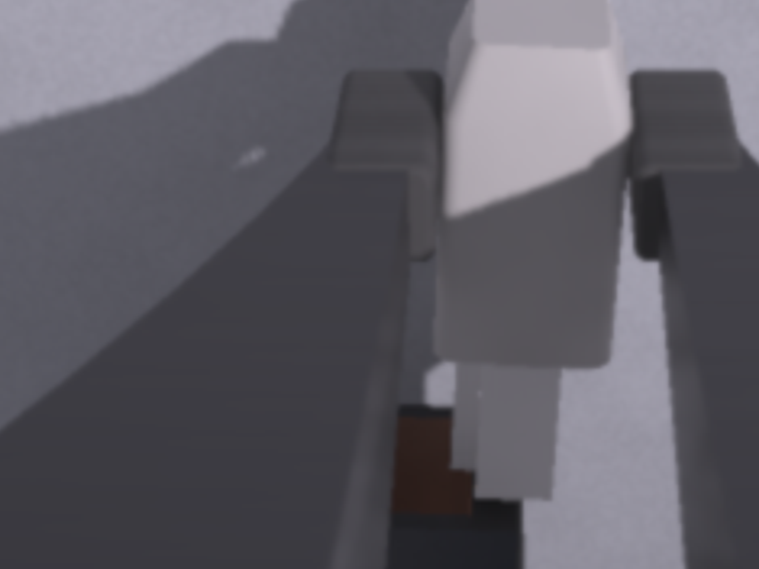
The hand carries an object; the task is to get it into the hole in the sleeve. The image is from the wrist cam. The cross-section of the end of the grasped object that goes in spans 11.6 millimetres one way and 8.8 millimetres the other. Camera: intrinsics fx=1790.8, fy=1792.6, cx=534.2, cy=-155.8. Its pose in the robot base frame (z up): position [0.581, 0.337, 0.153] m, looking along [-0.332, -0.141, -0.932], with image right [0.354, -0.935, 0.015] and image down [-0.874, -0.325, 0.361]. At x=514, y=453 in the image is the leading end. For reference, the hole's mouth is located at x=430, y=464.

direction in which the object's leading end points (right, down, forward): [-0.05, 0.92, 0.39]
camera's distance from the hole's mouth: 16.8 cm
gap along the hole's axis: 1 mm
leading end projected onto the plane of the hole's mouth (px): x=513, y=466
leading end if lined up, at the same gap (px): x=431, y=451

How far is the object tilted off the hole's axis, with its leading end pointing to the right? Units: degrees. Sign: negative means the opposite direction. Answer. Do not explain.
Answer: 0

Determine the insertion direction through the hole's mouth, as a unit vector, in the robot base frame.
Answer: [-0.95, -0.30, 0.00]

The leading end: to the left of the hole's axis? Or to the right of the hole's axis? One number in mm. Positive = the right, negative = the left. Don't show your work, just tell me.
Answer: 7

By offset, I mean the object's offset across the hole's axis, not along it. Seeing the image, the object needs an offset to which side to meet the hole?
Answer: The left

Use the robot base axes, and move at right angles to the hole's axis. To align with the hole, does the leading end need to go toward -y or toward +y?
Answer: +y

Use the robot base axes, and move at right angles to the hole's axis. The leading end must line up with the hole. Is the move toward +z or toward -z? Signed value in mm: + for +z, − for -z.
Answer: 0

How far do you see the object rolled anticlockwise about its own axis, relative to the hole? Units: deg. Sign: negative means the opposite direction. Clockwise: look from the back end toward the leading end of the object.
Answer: -1

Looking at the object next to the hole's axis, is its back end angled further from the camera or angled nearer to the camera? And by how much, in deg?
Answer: 2 deg nearer

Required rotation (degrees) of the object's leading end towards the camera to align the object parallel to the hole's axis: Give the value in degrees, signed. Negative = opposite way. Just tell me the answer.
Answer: 2

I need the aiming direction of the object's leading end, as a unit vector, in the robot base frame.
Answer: [-0.95, -0.30, -0.03]
